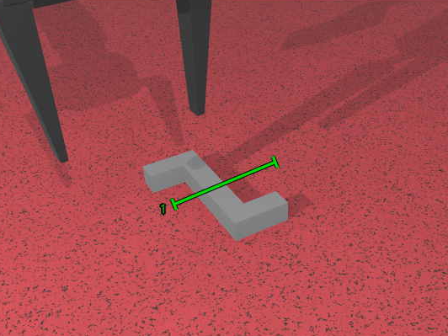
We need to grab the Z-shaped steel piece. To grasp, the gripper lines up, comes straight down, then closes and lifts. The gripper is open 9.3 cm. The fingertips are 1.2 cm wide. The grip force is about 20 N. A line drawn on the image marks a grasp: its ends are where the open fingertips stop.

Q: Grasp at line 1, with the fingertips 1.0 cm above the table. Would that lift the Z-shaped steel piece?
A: Yes
